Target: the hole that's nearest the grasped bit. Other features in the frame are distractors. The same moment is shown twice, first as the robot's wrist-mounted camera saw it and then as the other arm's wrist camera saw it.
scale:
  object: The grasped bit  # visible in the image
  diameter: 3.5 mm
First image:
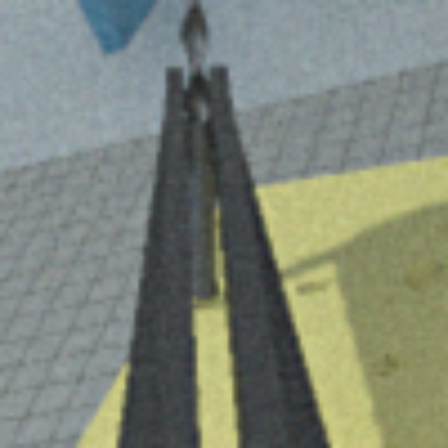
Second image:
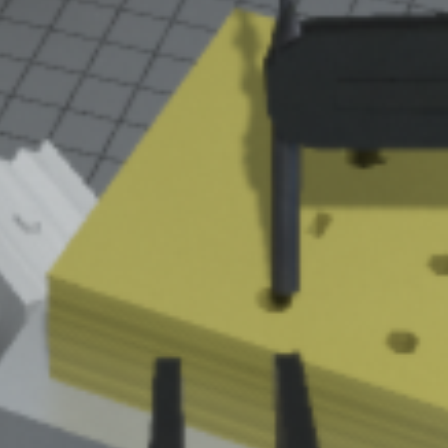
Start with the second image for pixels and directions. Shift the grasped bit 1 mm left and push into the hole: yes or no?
No. Tilt the grasped bit's upper end 5° right and 20° closer to the camera, pivoting on its lower end. Then make that move, and push it straight in.
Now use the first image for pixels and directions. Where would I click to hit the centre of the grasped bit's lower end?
[205, 295]
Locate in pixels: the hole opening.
[210, 299]
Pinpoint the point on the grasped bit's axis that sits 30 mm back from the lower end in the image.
[196, 79]
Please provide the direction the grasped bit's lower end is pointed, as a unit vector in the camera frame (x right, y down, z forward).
[0.03, 0.91, 0.41]
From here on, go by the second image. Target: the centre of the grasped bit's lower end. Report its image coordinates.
[286, 290]
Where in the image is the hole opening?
[274, 299]
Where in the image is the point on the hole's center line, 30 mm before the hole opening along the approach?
[290, 106]
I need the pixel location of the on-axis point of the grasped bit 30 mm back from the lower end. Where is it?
[286, 49]
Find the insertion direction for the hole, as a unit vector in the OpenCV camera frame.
[-0.06, 0.64, 0.77]
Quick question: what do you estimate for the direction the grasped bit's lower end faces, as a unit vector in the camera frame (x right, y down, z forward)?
[0.00, 0.87, 0.49]
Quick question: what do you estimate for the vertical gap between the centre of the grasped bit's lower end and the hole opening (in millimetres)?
2 mm
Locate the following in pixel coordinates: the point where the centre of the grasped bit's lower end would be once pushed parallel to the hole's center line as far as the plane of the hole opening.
[285, 300]
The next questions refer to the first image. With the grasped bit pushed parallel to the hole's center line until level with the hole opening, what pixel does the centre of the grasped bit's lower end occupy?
[210, 305]
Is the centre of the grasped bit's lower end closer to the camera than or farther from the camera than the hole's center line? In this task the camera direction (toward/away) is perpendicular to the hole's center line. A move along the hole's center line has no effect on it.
closer
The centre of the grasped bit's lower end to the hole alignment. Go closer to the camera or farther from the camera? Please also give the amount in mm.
farther, 1 mm
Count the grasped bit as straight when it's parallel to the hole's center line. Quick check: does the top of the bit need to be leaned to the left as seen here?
Yes.
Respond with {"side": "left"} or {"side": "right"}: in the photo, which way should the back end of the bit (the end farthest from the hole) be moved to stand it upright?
{"side": "left"}
